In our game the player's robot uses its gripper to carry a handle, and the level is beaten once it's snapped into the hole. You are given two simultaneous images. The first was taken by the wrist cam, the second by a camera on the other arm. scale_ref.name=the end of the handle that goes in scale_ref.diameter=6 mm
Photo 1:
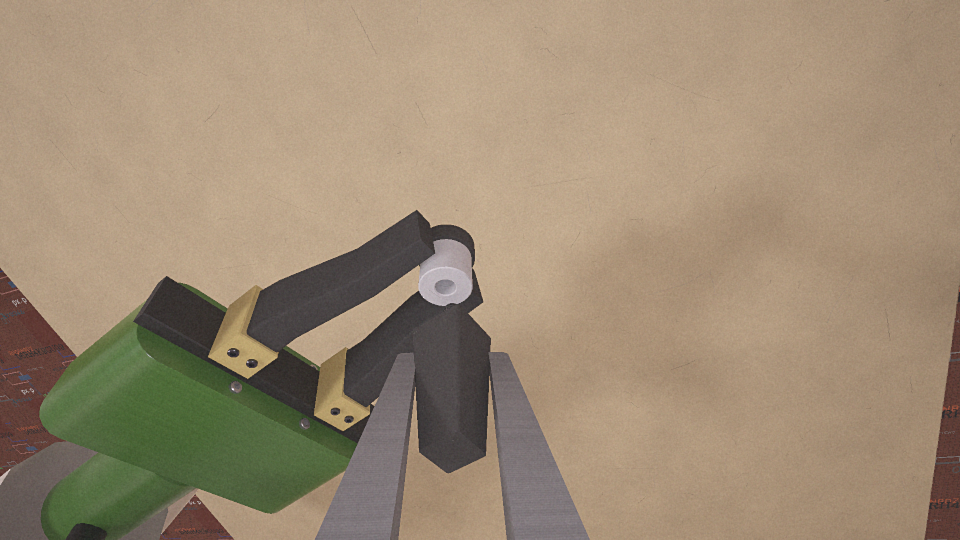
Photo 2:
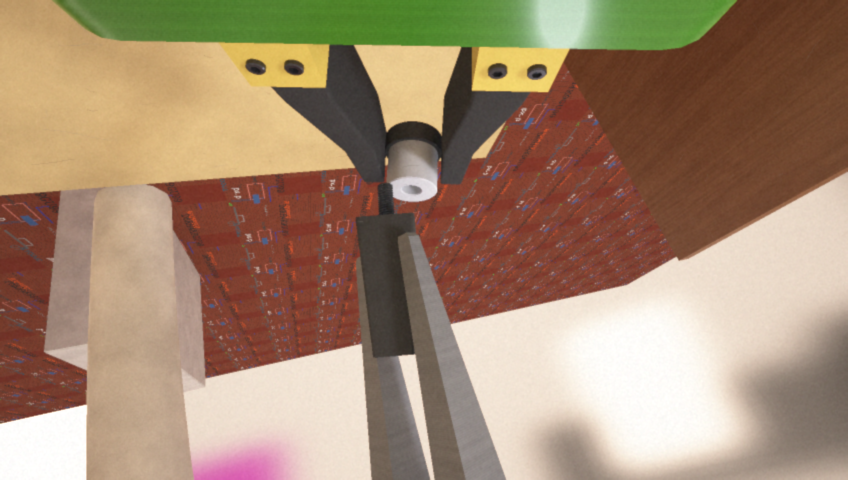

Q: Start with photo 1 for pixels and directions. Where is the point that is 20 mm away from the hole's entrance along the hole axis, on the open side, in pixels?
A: [444, 329]
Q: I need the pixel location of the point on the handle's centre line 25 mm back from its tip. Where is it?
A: [452, 355]
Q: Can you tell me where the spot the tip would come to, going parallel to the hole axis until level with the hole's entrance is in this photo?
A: [452, 307]
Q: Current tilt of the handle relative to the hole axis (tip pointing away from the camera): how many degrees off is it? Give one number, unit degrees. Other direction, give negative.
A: +8.3
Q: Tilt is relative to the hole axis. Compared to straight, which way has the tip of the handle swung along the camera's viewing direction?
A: Away from the camera
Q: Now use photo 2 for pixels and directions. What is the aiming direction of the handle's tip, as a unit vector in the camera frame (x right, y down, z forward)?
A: [-0.08, -0.96, 0.28]
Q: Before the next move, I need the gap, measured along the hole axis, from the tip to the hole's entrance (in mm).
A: 0.5
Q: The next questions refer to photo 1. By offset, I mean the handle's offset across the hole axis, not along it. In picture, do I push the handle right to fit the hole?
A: No
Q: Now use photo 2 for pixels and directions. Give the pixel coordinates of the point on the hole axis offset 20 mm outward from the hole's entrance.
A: [409, 238]
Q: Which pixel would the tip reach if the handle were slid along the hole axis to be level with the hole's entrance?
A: [385, 184]
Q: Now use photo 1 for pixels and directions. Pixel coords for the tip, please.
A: [452, 308]
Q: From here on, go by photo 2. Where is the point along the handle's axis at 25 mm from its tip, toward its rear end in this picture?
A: [388, 249]
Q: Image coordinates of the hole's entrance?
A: [411, 190]
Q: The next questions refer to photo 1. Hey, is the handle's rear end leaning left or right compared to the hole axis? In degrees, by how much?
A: 0.3° right
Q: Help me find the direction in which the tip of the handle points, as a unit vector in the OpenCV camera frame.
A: [-0.05, -0.55, 0.84]
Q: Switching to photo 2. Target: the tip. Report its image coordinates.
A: [385, 185]
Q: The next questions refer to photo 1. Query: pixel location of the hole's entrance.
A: [445, 287]
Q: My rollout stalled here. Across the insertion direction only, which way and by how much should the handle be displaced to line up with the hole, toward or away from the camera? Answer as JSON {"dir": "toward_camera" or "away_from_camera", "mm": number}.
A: {"dir": "toward_camera", "mm": 10.4}
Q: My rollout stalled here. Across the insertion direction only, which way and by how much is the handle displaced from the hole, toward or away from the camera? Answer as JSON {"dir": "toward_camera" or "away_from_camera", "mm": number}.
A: {"dir": "away_from_camera", "mm": 10.4}
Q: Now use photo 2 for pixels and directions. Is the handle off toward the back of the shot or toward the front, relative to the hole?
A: Toward the front
